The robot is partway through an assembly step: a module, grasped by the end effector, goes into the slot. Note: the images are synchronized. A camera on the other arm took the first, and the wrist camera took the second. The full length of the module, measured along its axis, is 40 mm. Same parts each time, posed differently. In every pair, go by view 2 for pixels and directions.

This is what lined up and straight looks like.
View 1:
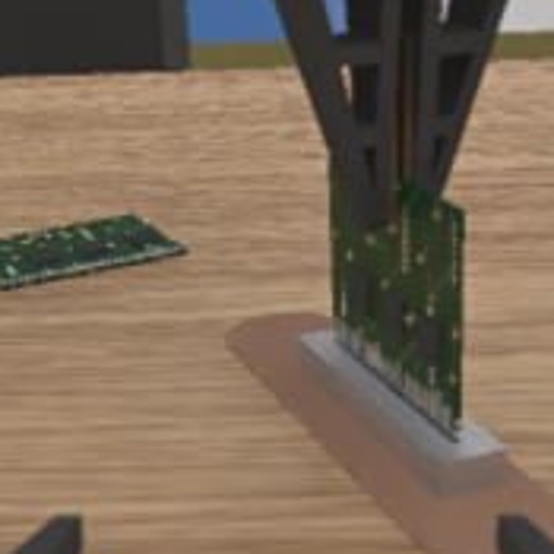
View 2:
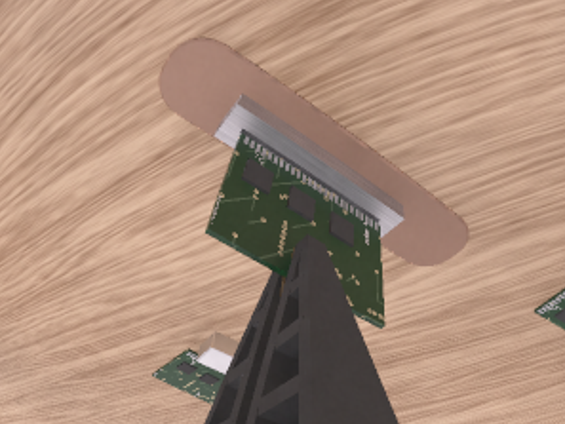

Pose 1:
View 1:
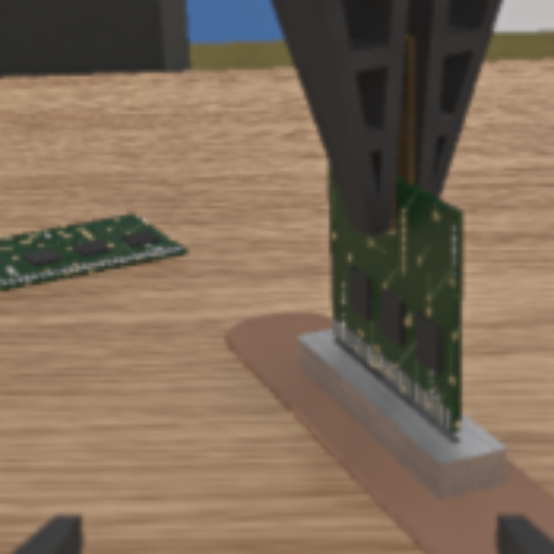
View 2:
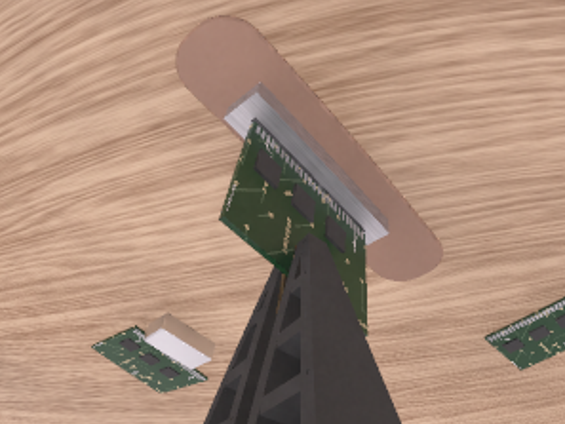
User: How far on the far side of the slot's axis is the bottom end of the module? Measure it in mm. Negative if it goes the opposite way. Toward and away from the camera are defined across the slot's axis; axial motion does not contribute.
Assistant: 0
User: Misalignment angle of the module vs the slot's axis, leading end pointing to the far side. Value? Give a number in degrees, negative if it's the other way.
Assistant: 0
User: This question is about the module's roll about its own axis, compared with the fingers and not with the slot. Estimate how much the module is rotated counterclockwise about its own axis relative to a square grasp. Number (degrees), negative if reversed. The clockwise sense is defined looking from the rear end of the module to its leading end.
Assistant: -13
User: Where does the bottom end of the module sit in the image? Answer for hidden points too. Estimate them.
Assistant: [312, 182]

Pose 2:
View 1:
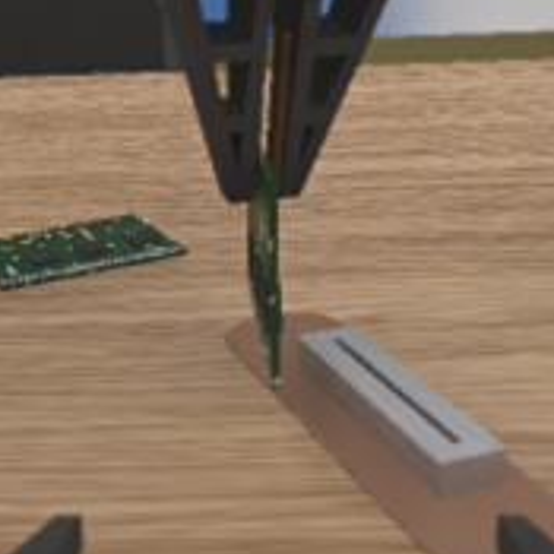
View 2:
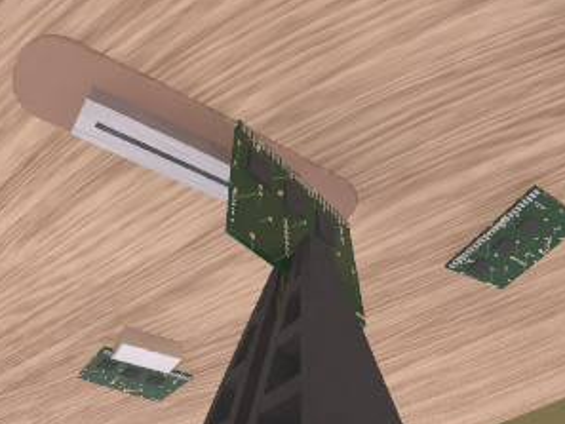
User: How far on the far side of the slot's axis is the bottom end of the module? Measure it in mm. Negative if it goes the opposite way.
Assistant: 4
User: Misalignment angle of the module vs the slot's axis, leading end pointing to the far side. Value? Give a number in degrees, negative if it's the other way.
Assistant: -1
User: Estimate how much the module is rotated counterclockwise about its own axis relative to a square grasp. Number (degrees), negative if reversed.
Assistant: -16
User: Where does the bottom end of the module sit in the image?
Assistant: [297, 176]
